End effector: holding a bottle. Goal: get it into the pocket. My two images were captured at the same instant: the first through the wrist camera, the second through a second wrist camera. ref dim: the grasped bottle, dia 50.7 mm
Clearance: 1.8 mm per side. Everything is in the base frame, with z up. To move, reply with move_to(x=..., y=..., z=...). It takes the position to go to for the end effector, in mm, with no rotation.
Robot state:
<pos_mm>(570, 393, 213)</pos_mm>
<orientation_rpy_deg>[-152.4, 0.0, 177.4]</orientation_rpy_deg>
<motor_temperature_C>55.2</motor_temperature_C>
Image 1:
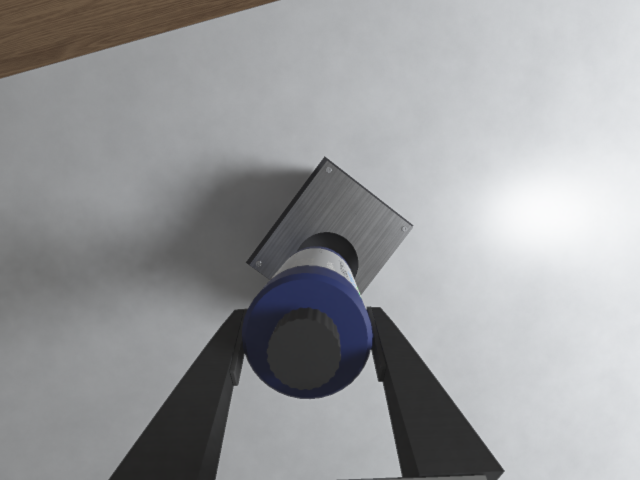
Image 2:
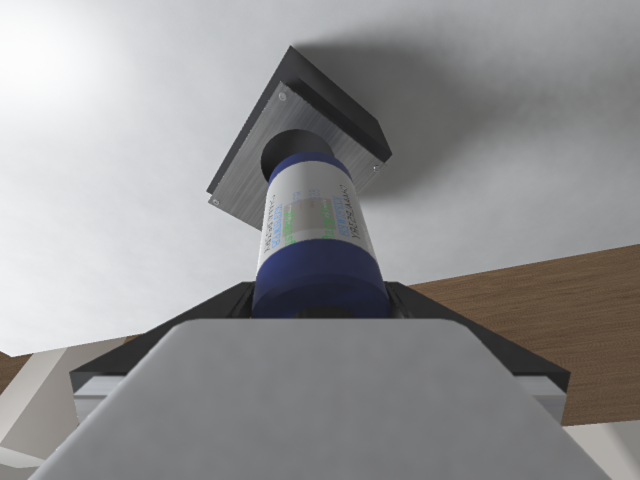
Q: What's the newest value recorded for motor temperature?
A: 55.2 C
